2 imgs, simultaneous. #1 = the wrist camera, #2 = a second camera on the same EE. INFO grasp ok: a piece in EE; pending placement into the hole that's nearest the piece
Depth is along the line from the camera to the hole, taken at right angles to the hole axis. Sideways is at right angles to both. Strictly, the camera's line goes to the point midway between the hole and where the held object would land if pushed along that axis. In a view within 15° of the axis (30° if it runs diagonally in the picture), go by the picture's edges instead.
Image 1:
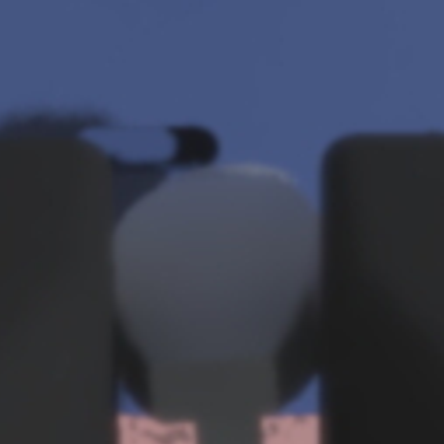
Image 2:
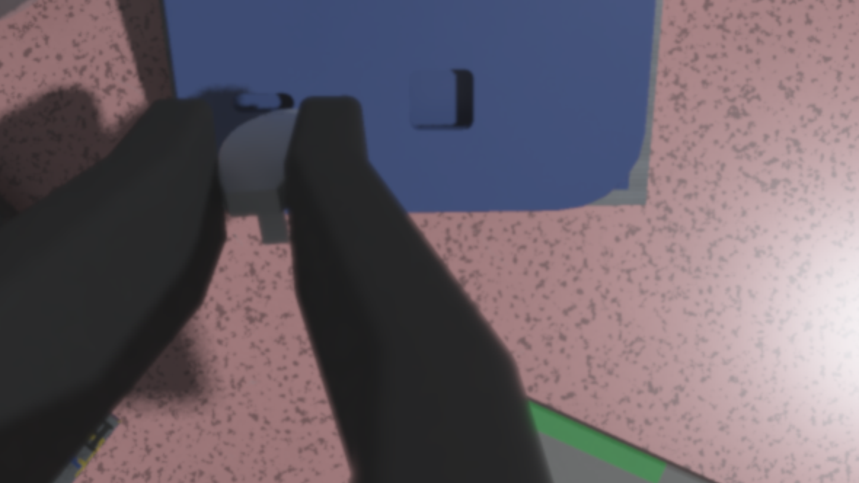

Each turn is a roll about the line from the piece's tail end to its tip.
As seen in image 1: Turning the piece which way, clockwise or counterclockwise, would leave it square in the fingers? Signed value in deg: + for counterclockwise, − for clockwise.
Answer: -5
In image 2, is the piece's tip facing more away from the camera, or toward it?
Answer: away
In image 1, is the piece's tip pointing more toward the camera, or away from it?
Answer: away
